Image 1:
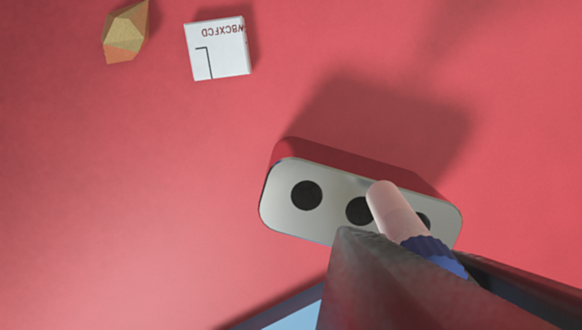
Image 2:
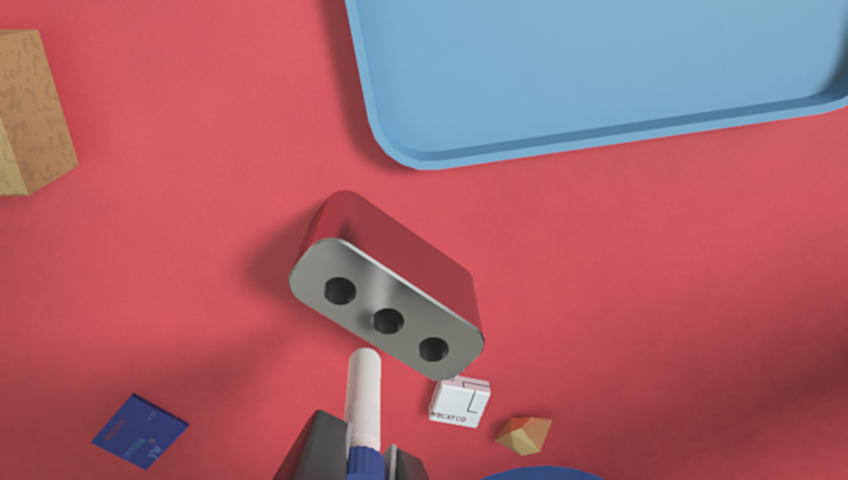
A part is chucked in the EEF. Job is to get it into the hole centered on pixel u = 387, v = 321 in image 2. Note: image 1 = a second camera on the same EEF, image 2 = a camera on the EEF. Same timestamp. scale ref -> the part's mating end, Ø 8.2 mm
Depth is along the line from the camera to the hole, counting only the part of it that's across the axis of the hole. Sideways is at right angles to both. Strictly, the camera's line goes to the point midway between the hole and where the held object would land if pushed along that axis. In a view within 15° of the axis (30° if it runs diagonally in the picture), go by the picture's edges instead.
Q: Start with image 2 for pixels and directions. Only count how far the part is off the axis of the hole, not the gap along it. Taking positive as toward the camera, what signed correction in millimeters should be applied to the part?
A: +7 mm
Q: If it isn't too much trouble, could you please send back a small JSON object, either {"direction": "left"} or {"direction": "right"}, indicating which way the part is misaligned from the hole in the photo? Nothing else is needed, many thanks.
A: {"direction": "left"}
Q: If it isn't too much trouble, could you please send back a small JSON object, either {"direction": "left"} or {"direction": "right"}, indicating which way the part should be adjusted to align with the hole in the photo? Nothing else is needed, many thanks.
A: {"direction": "right"}
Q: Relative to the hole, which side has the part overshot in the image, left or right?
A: Left
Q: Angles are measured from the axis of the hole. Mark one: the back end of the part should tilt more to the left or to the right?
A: left
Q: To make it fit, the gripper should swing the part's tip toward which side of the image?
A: Right
